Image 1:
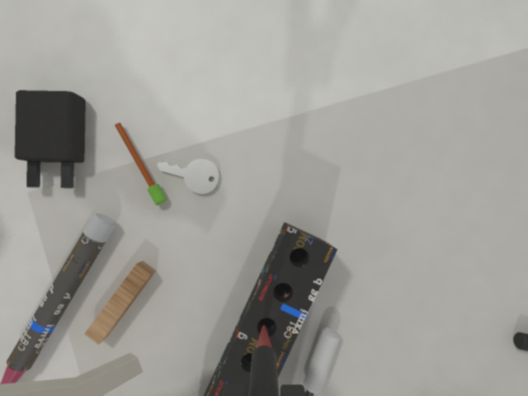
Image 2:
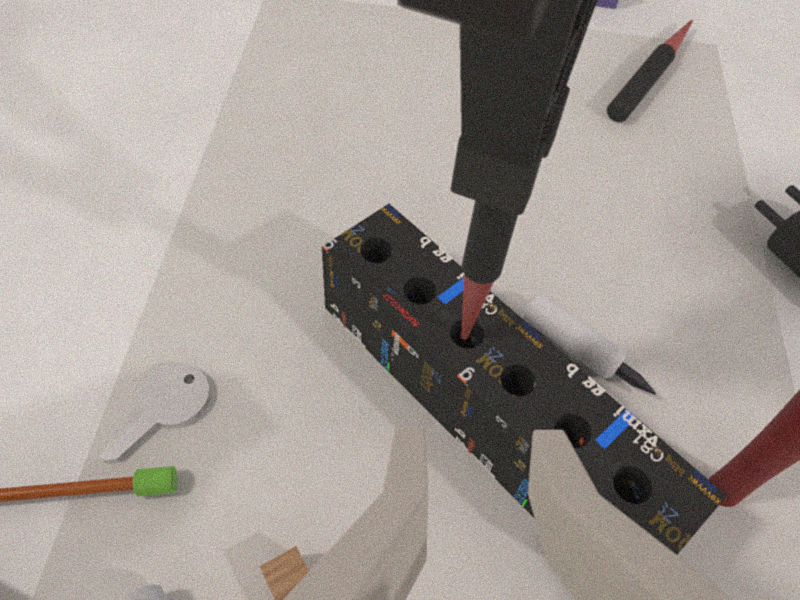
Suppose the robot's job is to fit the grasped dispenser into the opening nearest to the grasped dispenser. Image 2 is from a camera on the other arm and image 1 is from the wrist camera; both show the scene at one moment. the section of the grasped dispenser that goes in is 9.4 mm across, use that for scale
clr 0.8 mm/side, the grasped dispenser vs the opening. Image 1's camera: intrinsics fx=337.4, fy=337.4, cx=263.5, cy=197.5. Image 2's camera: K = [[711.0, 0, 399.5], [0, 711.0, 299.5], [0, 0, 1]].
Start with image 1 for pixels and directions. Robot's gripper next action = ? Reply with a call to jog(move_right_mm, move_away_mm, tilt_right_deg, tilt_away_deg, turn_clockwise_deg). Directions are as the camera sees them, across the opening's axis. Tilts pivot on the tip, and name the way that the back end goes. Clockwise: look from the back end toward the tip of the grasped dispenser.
jog(1.6, 0.4, 0, 0, 0)
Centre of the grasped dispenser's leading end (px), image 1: (263, 327)
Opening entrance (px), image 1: (266, 327)
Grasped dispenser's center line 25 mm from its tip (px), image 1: (263, 346)
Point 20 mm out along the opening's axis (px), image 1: (267, 342)
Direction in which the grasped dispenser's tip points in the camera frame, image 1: [0.00, 0.00, 1.00]
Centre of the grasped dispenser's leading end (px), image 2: (464, 336)
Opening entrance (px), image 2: (467, 333)
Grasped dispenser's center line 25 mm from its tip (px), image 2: (475, 291)
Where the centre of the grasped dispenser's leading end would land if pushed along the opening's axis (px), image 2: (464, 337)
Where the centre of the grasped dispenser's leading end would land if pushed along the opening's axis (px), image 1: (263, 326)
